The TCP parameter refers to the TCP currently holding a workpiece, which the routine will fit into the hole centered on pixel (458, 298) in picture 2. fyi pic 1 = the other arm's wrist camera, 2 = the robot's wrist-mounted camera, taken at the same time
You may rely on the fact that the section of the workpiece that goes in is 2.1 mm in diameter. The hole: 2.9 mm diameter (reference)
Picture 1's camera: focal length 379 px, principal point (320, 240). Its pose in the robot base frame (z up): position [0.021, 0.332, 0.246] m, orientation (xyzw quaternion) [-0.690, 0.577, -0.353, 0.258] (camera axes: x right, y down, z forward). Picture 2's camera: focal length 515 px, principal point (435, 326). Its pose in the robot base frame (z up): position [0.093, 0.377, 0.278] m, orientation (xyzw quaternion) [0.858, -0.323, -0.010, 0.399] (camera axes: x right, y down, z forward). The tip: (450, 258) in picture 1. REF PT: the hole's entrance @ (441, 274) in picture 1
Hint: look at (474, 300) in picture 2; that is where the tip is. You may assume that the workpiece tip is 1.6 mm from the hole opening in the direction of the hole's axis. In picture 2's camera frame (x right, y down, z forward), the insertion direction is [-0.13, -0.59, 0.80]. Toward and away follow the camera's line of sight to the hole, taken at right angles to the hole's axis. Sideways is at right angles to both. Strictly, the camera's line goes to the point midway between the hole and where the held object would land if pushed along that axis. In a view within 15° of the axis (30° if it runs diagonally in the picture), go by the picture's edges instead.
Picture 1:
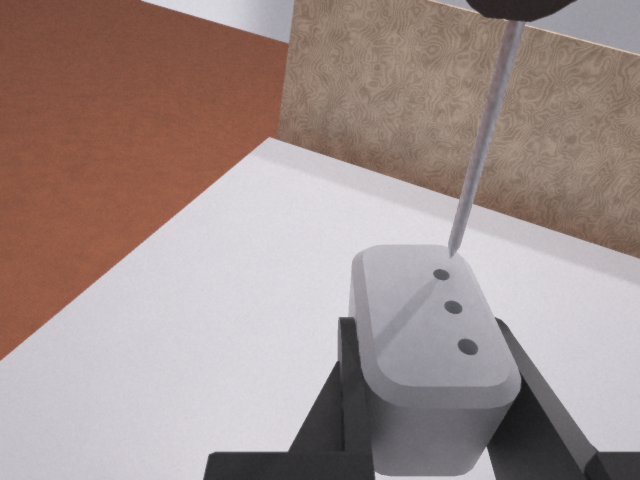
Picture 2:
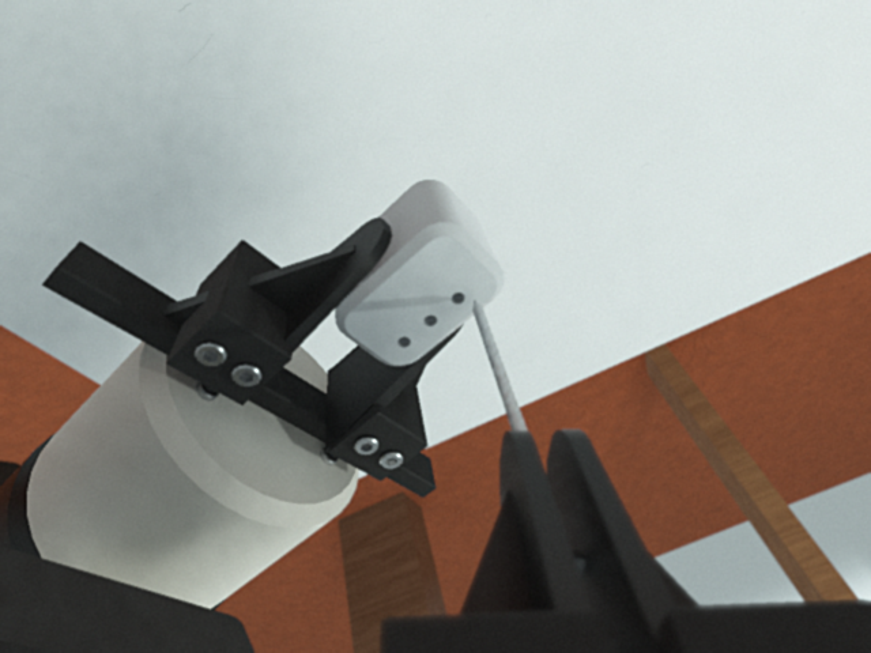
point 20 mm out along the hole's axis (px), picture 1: (469, 172)
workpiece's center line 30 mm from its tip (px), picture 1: (499, 82)
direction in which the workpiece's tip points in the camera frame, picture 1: [0.00, 0.79, 0.62]
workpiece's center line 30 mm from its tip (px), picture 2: (511, 408)
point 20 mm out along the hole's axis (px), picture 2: (477, 362)
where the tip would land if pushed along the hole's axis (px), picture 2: (473, 296)
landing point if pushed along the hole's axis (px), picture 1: (448, 265)

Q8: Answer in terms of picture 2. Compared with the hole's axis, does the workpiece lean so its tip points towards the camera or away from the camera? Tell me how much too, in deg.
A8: 0°

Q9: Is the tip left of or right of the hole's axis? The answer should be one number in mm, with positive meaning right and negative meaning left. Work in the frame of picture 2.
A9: 3.0

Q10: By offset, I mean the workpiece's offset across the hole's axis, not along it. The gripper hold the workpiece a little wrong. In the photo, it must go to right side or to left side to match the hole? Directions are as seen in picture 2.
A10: Left side

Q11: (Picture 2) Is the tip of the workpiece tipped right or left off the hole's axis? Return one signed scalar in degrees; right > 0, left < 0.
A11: 0

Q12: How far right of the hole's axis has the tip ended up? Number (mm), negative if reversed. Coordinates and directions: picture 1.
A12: 0.7
